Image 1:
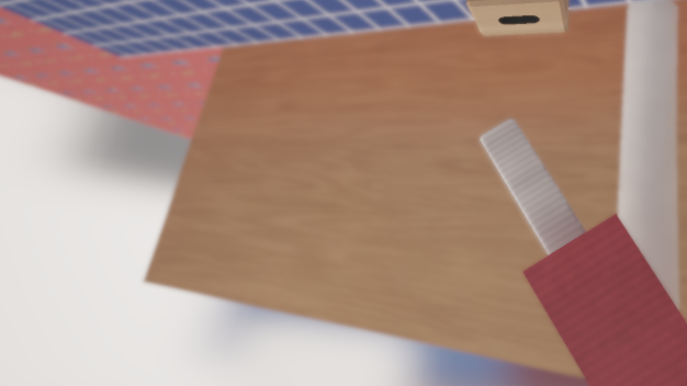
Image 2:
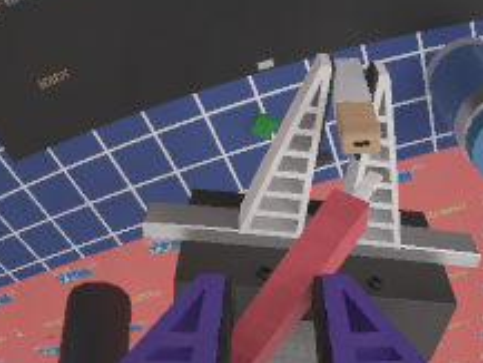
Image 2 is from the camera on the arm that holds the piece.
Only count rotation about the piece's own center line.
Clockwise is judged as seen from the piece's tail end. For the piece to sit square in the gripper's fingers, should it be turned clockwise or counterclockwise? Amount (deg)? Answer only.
clockwise, 2 degrees
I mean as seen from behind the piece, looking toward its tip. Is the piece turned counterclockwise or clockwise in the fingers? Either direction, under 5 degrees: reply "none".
none
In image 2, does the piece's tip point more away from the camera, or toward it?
away
